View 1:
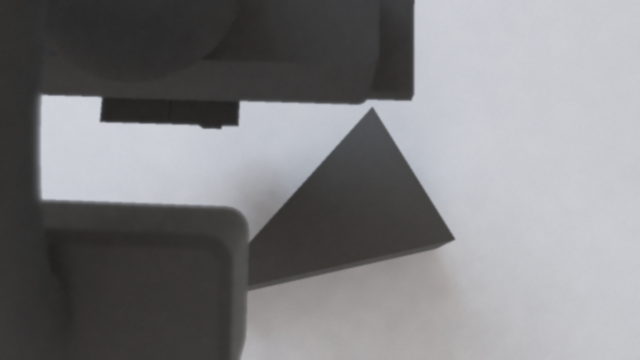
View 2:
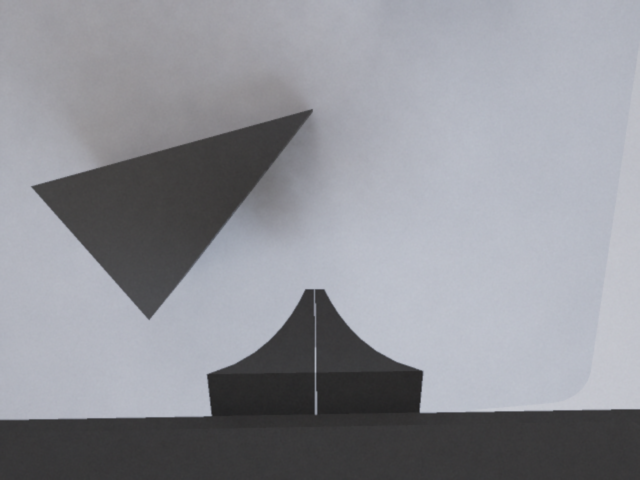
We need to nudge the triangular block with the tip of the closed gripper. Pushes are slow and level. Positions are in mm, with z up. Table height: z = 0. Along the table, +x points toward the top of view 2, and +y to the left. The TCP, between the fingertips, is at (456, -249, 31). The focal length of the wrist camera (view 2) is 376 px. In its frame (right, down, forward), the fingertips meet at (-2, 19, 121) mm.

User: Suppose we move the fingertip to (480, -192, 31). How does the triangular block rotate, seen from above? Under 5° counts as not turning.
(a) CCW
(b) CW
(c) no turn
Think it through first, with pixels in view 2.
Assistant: The push goes from (314, 298) to (124, 227).
In view 2, it goes mostly left.
The center of mass is at (182, 198). Projected to the push's height, it's at (167, 207).
The push's line passes below the center of mass.
Pushing left, below the center of mass, turns it clockwise.
Answer: b

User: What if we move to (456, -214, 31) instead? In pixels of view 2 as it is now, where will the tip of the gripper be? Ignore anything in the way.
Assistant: (205, 299)

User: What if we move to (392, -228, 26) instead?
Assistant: (260, 442)

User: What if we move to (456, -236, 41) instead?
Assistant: (270, 313)

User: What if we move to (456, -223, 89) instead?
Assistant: (167, 448)

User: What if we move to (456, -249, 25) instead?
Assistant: (314, 290)

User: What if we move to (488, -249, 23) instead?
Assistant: (314, 195)
